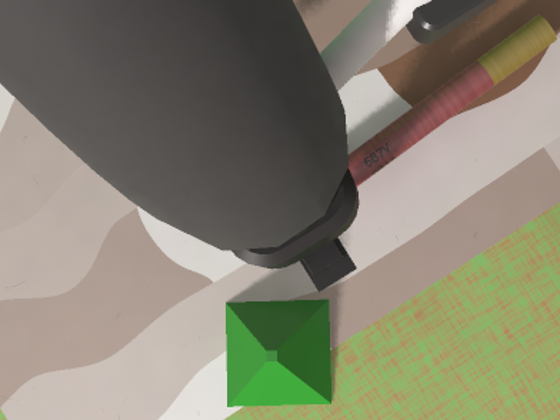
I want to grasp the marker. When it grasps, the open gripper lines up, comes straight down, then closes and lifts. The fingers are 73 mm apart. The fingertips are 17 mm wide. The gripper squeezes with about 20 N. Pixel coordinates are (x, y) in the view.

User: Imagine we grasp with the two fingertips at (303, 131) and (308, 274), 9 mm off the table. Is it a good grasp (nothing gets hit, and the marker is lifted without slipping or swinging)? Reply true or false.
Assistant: false
